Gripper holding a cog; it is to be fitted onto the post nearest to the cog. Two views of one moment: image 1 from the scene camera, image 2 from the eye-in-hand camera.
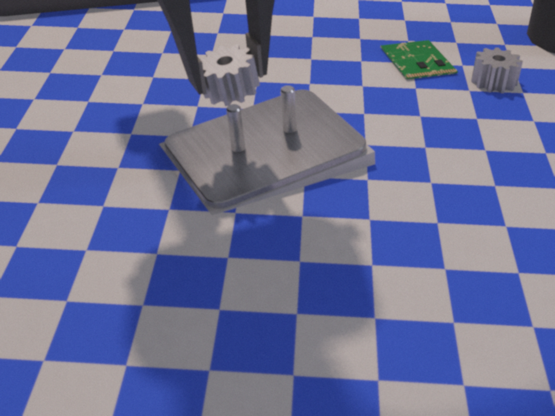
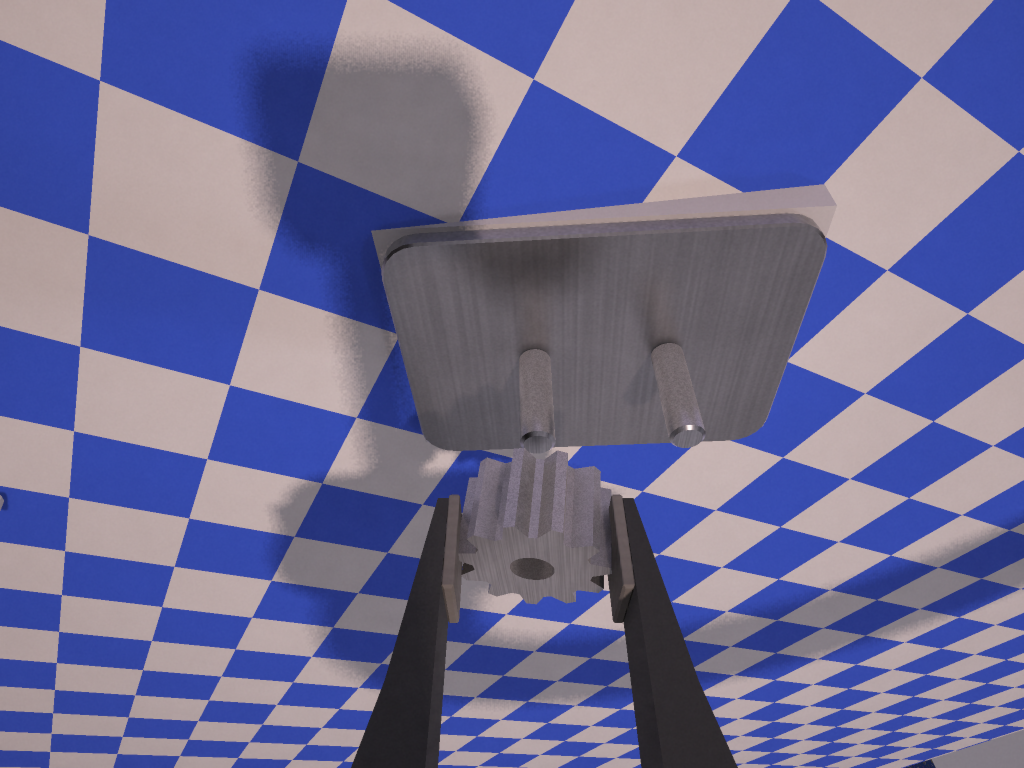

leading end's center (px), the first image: [231, 88]
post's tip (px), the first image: [233, 107]
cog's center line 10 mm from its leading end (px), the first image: [228, 74]
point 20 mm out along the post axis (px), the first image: [229, 77]
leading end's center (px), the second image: [539, 492]
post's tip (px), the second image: [537, 444]
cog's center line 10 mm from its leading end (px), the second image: [535, 531]
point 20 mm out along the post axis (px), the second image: [540, 517]
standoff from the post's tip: 13 mm
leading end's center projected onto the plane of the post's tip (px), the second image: [537, 447]
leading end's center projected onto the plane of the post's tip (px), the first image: [234, 108]

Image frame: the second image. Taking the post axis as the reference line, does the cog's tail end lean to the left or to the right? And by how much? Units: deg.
6° left

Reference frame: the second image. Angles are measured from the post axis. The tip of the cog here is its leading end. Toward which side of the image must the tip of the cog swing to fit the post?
Left

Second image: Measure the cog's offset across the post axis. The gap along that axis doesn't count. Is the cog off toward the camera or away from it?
away

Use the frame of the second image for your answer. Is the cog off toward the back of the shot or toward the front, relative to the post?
Toward the back

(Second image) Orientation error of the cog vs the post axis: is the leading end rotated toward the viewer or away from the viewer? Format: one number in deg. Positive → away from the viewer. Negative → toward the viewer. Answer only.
0

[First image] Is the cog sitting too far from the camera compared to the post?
No
